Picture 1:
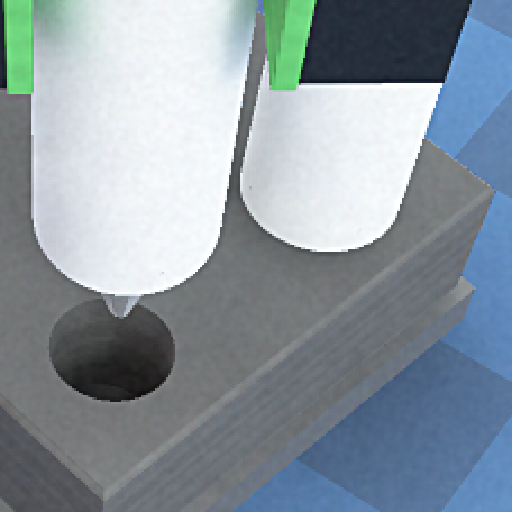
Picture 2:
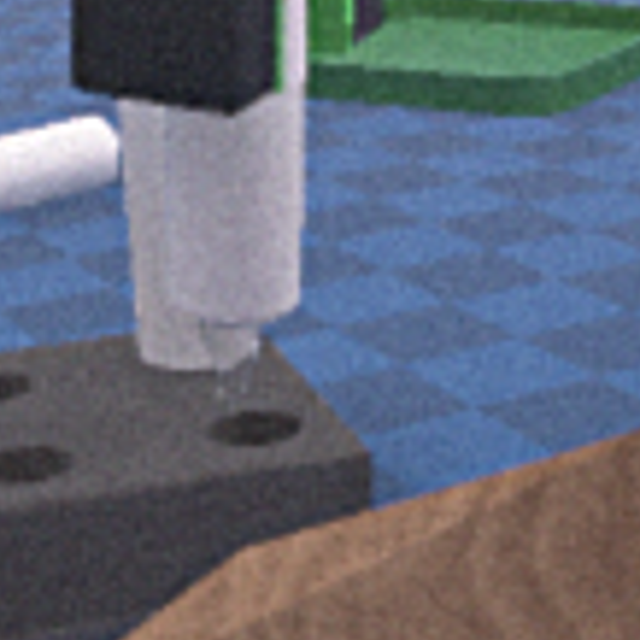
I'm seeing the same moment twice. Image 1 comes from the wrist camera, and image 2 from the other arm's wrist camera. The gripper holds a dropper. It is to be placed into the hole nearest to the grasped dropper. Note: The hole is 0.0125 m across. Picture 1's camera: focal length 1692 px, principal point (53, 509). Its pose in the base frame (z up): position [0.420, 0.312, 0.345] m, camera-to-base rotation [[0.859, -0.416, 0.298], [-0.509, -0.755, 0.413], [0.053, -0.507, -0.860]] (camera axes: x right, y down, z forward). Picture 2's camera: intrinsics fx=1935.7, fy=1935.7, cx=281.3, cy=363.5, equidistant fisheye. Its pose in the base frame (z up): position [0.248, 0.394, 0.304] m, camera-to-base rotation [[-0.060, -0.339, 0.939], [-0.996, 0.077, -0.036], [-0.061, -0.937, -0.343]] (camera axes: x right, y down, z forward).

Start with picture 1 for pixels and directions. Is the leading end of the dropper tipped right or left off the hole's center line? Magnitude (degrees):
Right, 2°
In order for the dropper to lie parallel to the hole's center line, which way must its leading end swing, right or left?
Left
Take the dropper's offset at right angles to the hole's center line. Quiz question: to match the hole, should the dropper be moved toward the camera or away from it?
Toward it
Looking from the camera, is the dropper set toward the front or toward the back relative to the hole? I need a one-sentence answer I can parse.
It is set toward the back.
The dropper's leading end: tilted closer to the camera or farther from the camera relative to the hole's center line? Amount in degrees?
Farther, 7°
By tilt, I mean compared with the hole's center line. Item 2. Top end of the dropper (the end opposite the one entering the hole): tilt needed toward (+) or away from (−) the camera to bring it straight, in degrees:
-7°
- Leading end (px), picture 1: (119, 308)
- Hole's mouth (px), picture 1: (112, 348)
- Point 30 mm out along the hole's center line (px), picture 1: (142, 135)
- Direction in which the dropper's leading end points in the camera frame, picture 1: [0.00, 0.41, 0.91]
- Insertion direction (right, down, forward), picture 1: [-0.05, 0.51, 0.86]
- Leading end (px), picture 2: (232, 408)
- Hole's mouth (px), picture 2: (254, 428)
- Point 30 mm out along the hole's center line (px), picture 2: (238, 204)
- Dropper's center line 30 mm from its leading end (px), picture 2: (233, 191)
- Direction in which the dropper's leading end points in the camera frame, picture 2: [-0.02, 0.90, 0.43]
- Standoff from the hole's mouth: 2.0 mm
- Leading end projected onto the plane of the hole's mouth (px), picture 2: (233, 423)
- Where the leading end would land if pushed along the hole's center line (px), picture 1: (118, 320)
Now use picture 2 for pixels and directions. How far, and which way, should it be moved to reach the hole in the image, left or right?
2.7 mm right
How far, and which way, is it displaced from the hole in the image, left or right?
2.7 mm left
